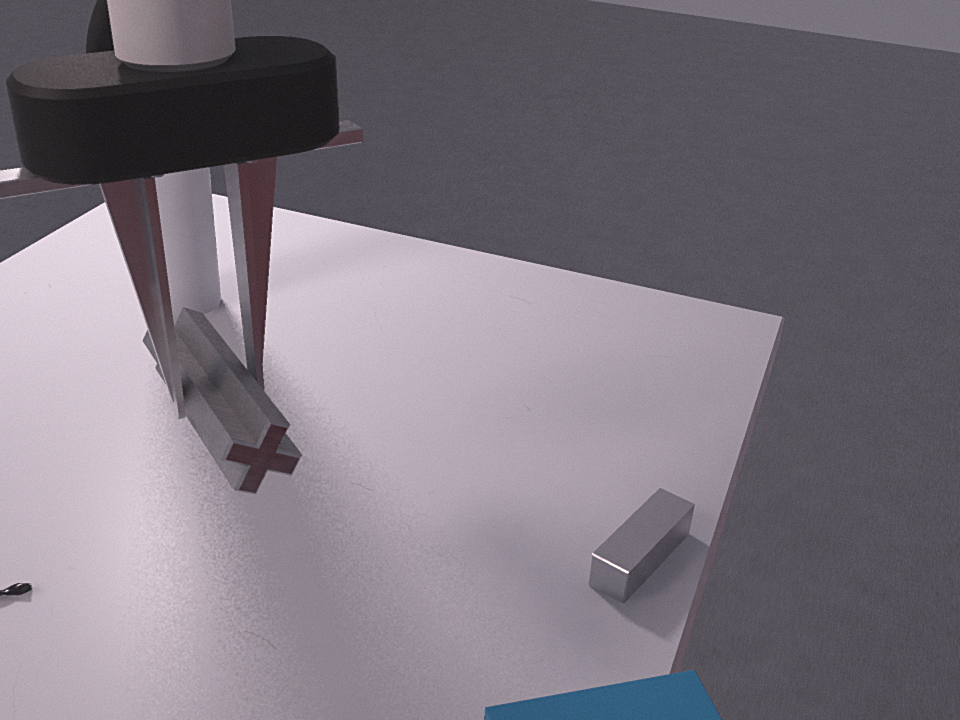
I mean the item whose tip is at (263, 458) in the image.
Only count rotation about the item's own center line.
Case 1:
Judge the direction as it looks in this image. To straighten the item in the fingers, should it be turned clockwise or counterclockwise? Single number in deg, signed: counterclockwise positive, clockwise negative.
31
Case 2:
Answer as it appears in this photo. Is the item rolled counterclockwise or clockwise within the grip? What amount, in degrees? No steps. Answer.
Clockwise, 31 degrees
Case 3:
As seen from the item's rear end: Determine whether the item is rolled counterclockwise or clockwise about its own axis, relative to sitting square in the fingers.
Counterclockwise
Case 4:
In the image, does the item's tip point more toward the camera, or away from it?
Toward
